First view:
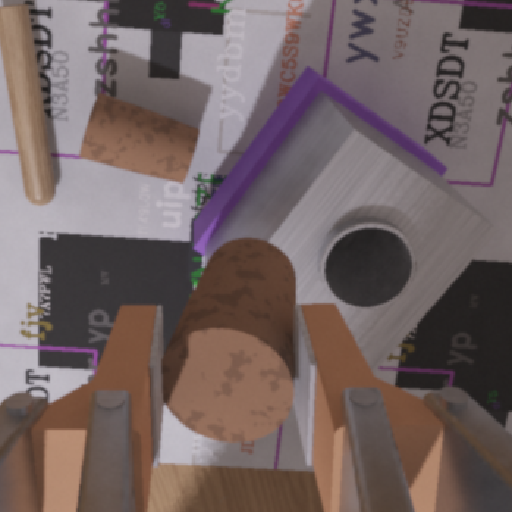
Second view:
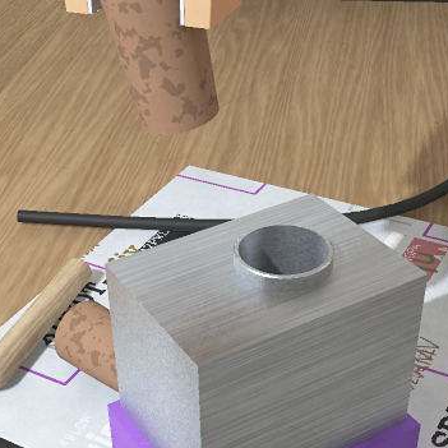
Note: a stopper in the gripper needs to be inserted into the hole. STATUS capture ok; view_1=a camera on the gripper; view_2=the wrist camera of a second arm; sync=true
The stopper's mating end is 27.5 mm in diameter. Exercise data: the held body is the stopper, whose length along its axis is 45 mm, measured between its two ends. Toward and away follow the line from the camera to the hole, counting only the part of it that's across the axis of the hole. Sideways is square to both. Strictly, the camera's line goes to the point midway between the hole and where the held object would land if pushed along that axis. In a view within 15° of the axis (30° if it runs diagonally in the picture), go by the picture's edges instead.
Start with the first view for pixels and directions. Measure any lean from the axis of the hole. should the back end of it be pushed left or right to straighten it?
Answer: right

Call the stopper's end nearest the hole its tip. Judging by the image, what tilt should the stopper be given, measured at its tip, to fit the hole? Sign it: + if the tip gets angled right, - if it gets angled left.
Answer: -11°

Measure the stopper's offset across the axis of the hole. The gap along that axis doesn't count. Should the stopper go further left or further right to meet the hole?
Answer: right

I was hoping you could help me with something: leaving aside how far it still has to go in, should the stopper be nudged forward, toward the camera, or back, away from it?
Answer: back
